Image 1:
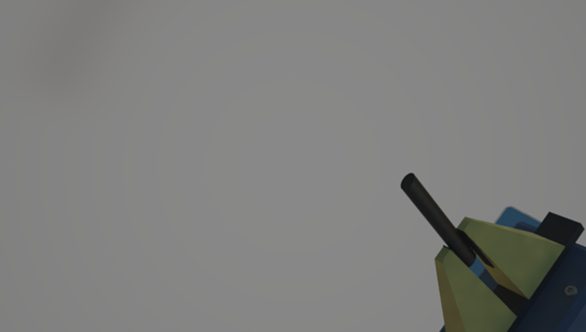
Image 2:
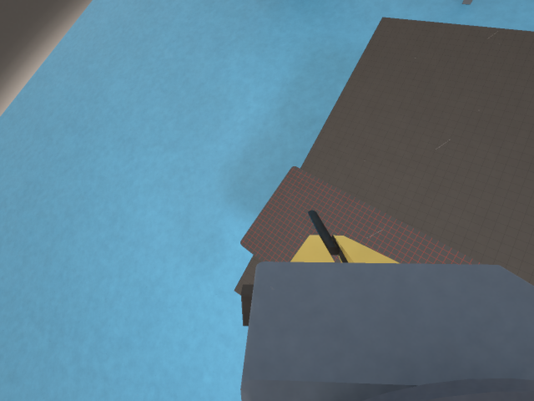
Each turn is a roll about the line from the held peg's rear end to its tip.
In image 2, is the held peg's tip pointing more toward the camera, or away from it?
Away

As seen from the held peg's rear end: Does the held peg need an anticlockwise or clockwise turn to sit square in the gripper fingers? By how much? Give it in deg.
Anticlockwise, 18°
